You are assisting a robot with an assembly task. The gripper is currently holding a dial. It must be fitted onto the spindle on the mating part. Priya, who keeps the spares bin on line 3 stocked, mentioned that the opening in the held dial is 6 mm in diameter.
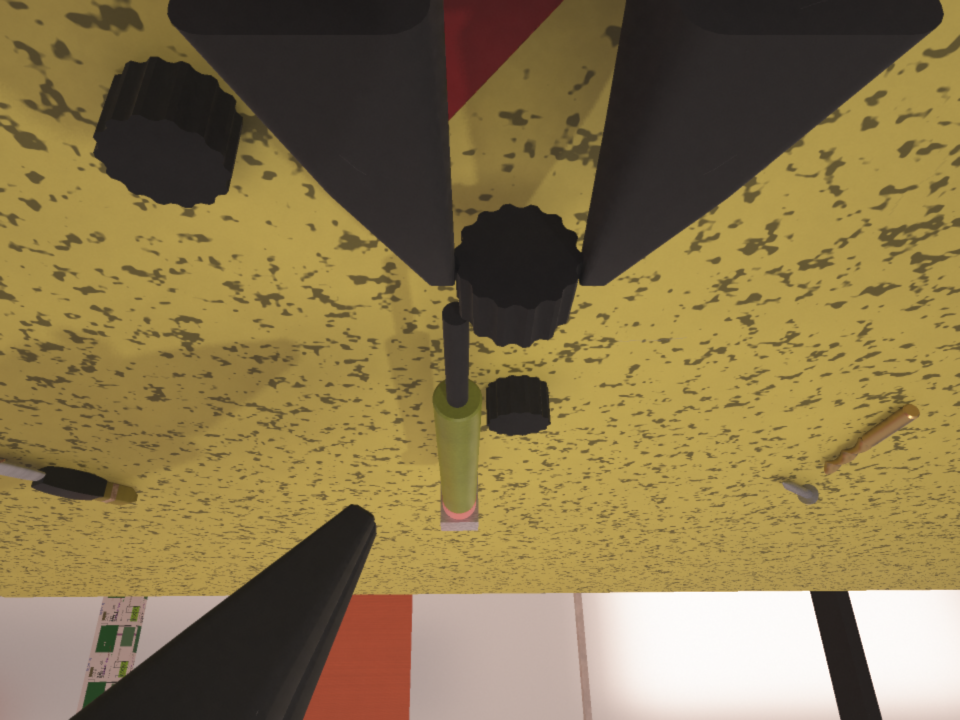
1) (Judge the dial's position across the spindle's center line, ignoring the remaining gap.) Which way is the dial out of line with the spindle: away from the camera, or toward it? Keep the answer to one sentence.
It is out of line away from the camera.

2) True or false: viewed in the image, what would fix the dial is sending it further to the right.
False
